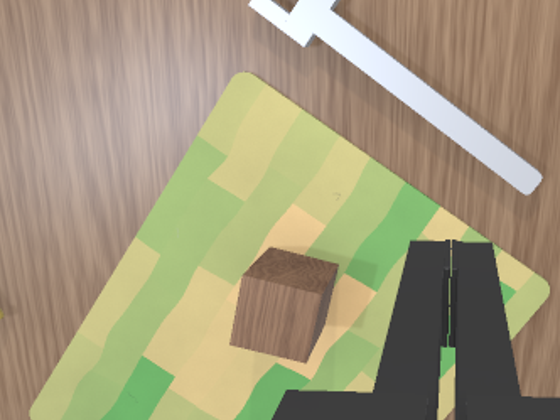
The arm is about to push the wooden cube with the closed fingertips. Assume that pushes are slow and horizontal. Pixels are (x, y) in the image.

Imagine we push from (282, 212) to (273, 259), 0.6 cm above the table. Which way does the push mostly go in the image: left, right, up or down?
down

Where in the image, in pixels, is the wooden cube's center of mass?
(287, 302)

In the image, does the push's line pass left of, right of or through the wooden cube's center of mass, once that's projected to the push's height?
Left of it

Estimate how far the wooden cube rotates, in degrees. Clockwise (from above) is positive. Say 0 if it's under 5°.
-18
